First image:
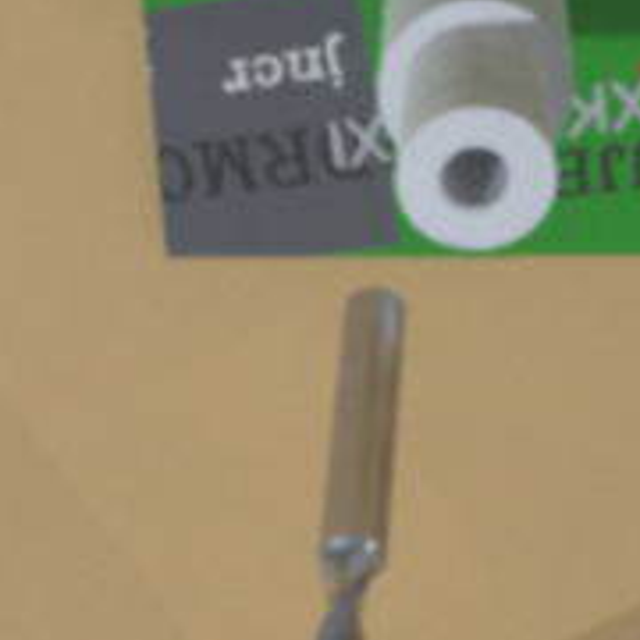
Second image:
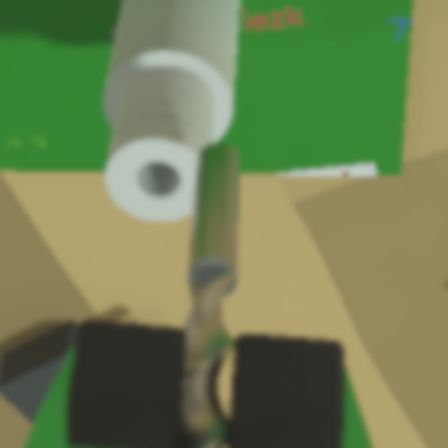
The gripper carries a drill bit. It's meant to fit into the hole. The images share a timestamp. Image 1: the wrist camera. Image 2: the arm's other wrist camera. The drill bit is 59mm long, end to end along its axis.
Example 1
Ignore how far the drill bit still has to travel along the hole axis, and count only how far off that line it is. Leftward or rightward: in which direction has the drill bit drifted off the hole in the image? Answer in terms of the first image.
Leftward
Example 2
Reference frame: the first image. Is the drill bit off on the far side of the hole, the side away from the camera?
Yes
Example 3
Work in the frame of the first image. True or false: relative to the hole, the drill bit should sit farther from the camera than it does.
False
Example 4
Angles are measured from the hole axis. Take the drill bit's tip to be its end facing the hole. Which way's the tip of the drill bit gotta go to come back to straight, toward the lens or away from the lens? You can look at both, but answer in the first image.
Away
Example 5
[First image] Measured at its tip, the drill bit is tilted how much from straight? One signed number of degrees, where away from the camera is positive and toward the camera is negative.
-11°
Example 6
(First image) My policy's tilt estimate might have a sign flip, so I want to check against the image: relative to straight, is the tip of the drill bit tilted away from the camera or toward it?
The tip is tilted toward the camera.
